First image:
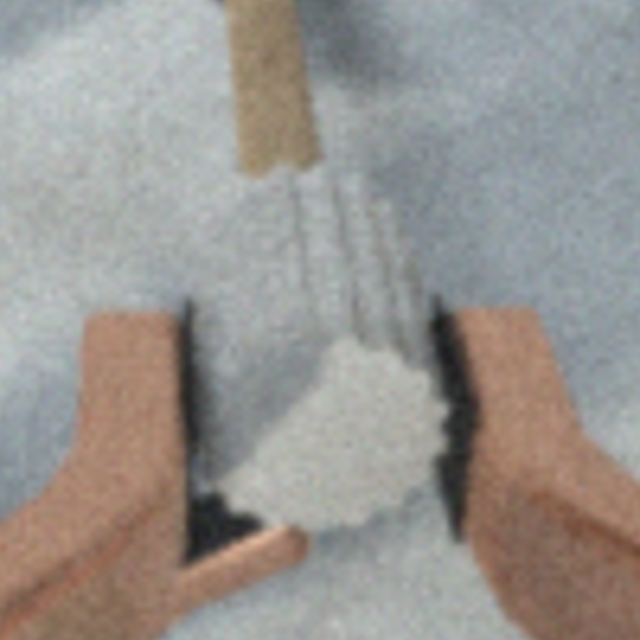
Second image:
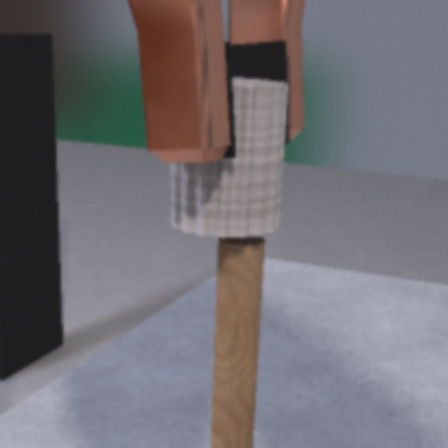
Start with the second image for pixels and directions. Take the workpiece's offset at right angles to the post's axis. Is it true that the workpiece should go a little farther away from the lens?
No
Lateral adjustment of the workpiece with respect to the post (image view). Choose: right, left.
Right
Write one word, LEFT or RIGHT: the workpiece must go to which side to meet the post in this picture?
RIGHT
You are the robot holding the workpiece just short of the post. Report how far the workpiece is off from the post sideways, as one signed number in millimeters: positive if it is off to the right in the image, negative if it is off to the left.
-3 mm
